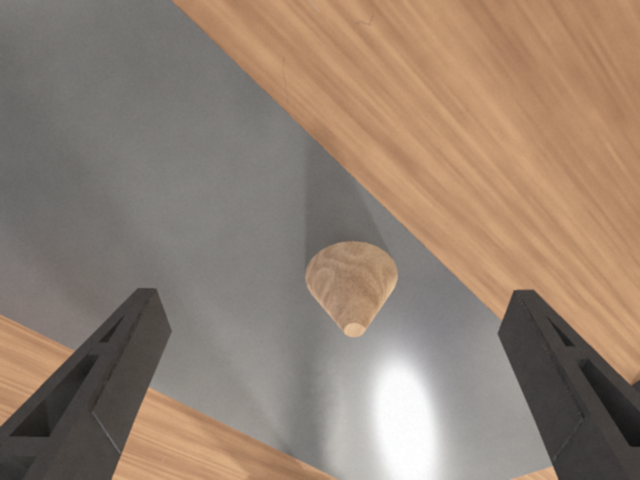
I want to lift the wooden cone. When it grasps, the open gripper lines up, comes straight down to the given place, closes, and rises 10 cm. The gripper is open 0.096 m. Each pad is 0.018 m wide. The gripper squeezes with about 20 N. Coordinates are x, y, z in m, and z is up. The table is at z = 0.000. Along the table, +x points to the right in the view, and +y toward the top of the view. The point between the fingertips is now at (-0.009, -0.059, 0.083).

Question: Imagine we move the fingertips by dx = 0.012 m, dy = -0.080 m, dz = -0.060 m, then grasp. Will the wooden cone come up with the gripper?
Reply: No.
